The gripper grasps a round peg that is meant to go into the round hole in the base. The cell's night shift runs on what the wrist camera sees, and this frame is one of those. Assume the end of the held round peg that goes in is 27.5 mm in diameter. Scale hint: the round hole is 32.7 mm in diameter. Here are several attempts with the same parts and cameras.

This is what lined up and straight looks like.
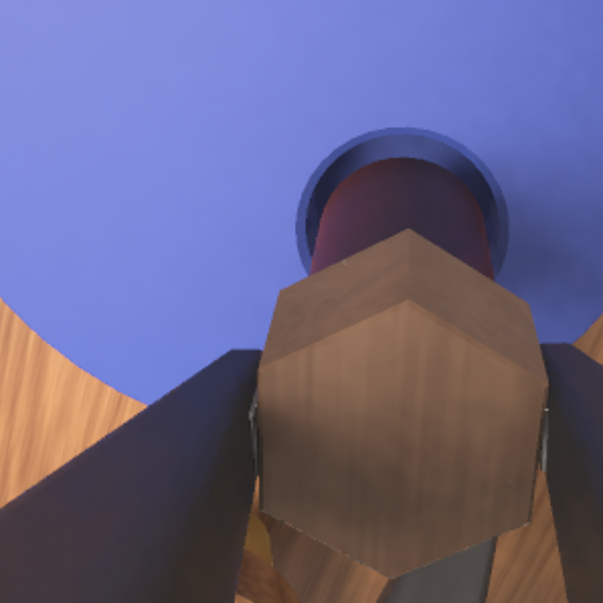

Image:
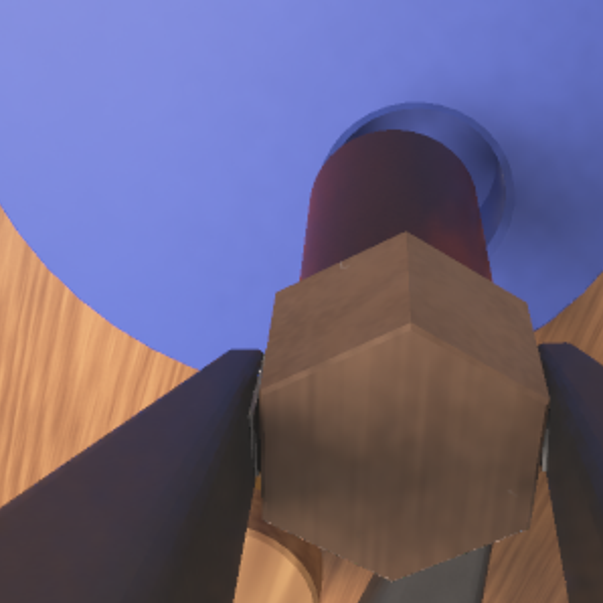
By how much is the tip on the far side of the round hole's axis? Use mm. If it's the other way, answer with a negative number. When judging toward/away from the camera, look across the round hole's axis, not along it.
-5.6
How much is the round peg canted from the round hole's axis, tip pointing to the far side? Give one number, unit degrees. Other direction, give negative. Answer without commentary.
-3
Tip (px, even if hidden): x=393, y=206
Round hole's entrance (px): x=415, y=200
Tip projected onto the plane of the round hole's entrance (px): x=393, y=171
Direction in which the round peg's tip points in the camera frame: [-0.02, -0.55, 0.84]

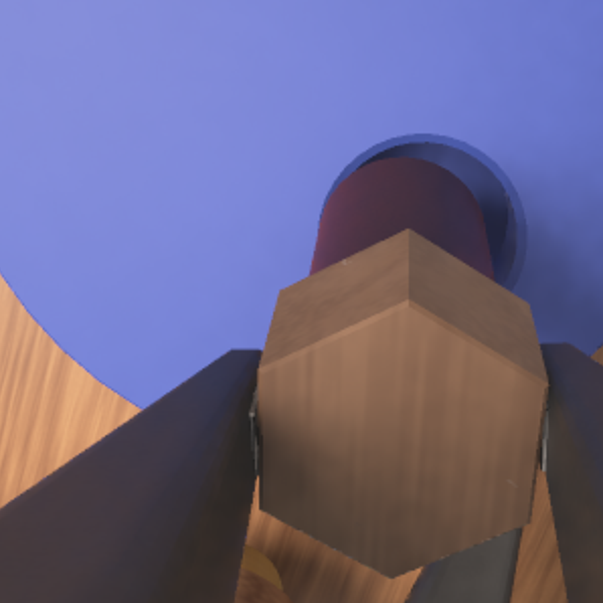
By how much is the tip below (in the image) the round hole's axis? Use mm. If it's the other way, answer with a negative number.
-1.7
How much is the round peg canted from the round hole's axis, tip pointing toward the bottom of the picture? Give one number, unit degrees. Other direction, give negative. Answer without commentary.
-9
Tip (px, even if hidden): x=402, y=235
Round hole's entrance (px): x=422, y=240
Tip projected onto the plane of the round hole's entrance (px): x=402, y=230
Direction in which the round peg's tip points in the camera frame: [0.01, -0.46, 0.89]

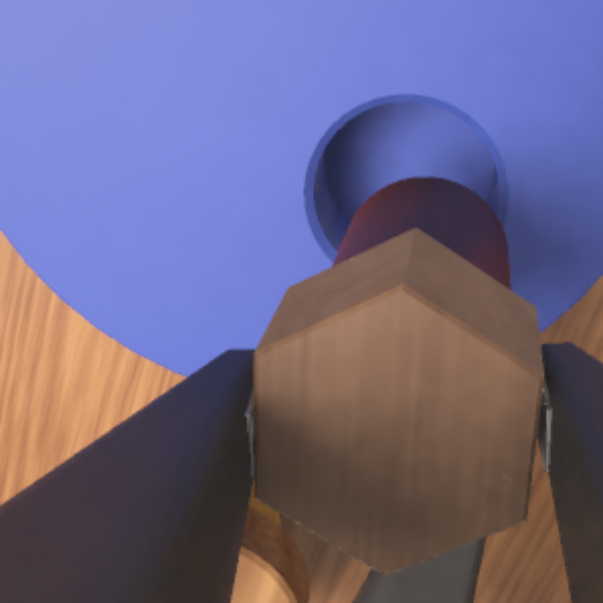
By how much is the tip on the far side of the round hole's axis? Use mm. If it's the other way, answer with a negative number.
6.3
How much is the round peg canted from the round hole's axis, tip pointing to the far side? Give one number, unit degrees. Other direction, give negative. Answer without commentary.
3
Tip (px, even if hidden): x=426, y=255
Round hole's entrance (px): x=406, y=198
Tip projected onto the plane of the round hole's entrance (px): x=426, y=233
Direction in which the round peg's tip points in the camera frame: [0.07, -0.40, 0.91]

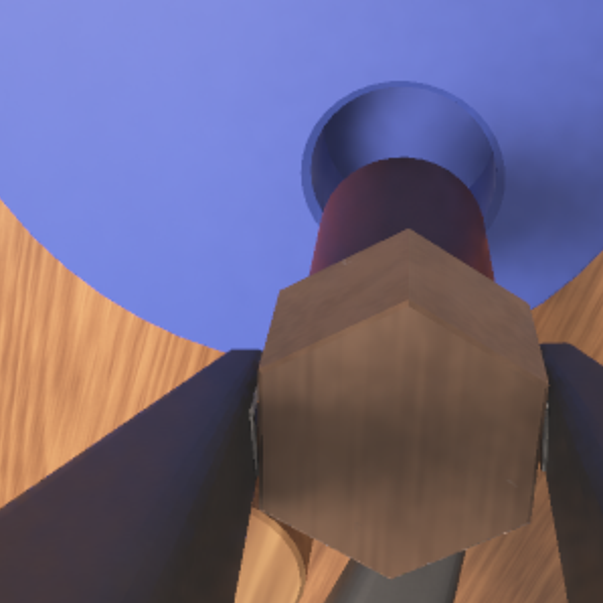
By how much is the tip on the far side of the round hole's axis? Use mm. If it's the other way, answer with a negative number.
3.3
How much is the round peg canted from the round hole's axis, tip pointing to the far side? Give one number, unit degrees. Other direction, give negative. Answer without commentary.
9
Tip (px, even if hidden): x=402, y=235
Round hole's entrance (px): x=402, y=180
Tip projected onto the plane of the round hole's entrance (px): x=407, y=198
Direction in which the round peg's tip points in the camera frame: [0.01, -0.46, 0.89]

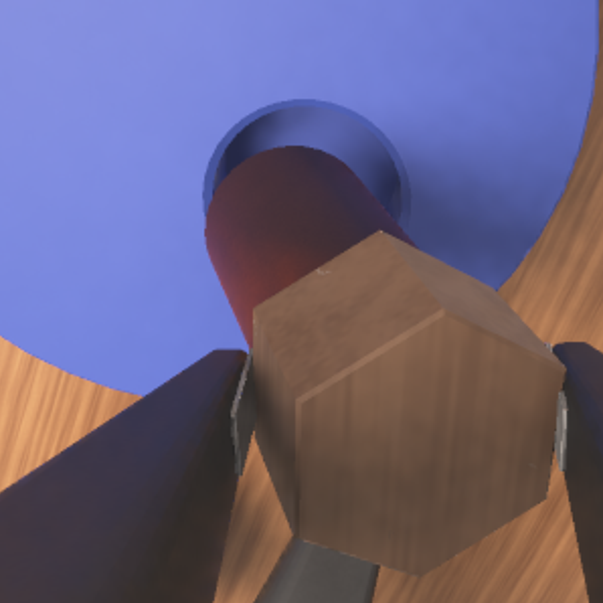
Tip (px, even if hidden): x=287, y=224
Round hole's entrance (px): x=307, y=203
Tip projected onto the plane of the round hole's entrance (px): x=290, y=202
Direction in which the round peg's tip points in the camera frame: [-0.31, -0.49, 0.81]

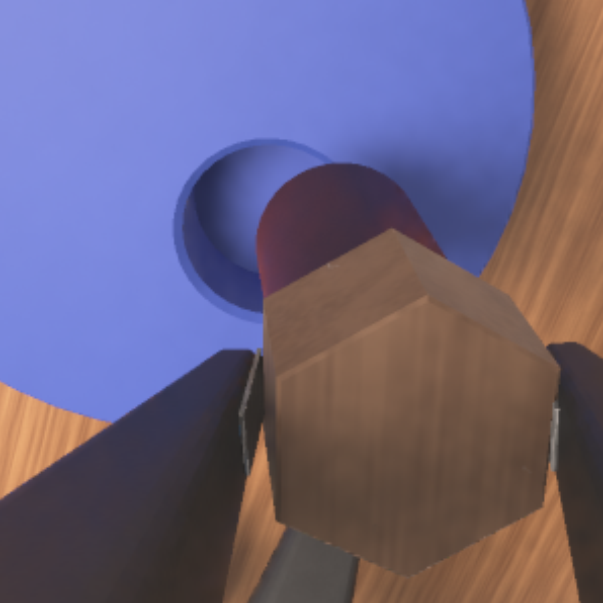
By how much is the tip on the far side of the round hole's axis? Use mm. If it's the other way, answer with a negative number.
-6.4
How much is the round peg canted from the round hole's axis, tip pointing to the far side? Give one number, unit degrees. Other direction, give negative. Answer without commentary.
1
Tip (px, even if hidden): x=338, y=241
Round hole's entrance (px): x=271, y=235
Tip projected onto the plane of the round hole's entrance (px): x=337, y=206
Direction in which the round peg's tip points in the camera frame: [-0.17, -0.44, 0.88]

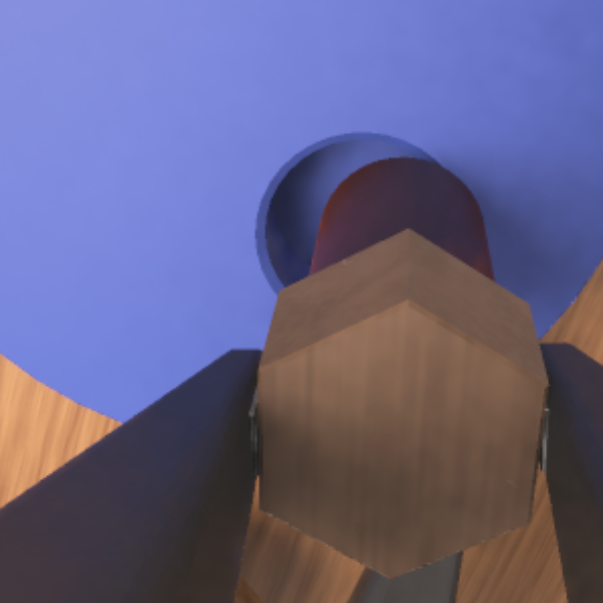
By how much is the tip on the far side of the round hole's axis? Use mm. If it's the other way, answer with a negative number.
-0.2
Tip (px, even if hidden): x=402, y=235
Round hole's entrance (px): x=362, y=238
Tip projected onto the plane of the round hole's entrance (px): x=402, y=233
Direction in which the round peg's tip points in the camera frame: [0.01, -0.46, 0.89]
